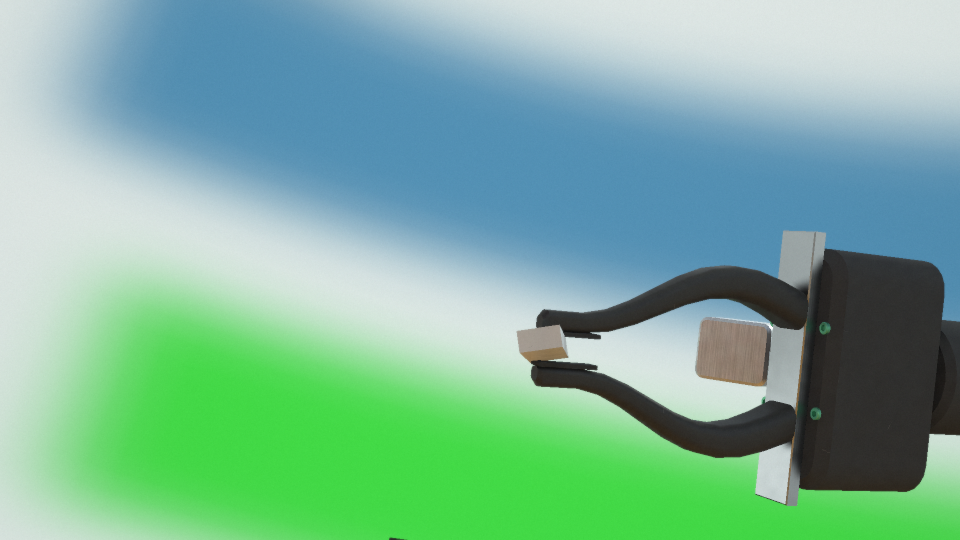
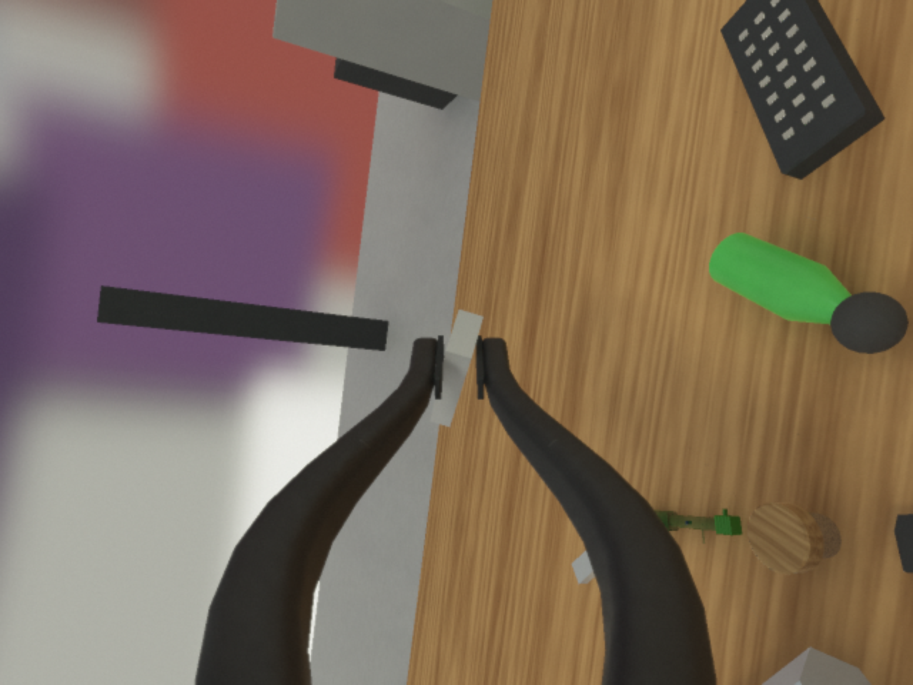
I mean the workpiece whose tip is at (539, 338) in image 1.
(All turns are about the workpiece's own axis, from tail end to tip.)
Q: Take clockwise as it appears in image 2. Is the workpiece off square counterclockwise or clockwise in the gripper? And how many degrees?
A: clockwise, 15°
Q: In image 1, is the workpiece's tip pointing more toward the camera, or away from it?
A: toward
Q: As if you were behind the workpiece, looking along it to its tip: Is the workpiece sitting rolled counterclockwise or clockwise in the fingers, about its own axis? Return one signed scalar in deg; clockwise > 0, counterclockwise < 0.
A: +15
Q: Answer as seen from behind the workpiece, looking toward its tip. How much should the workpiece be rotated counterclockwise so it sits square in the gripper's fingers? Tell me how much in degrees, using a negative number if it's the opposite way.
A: +15
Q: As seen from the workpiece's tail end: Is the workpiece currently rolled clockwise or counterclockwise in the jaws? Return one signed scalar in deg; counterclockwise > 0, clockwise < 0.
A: -15
